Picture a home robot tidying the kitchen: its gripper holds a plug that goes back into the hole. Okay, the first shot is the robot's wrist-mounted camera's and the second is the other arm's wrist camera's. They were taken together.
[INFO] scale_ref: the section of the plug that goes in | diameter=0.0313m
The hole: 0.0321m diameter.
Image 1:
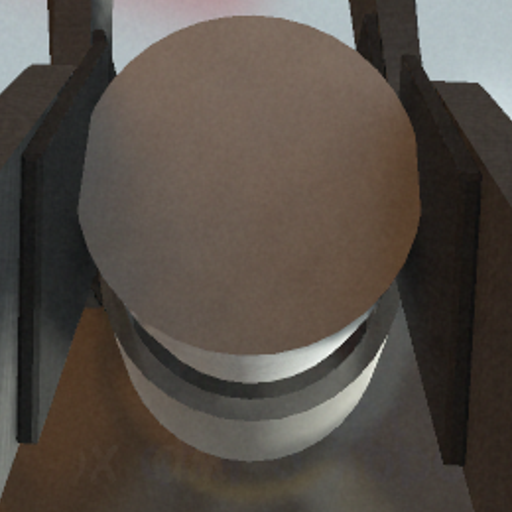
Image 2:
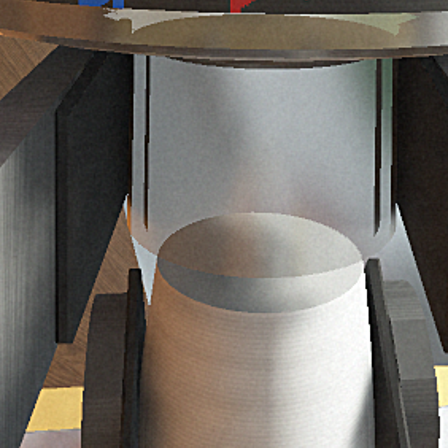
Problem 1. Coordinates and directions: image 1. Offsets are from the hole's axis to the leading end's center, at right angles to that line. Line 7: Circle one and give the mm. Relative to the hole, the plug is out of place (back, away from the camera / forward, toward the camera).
Forward, toward the camera, 1.6 mm
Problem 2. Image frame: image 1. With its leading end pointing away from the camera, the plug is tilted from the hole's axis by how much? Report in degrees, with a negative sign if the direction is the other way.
1.4
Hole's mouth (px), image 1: (250, 250)
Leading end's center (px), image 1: (250, 245)
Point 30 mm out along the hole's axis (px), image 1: (252, 145)
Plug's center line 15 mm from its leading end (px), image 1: (249, 198)
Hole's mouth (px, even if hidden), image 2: (261, 213)
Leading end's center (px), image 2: (260, 256)
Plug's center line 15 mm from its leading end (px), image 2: (256, 363)
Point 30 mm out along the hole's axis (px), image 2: (258, 434)
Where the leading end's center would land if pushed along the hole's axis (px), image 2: (260, 208)
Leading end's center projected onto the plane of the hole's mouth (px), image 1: (250, 264)
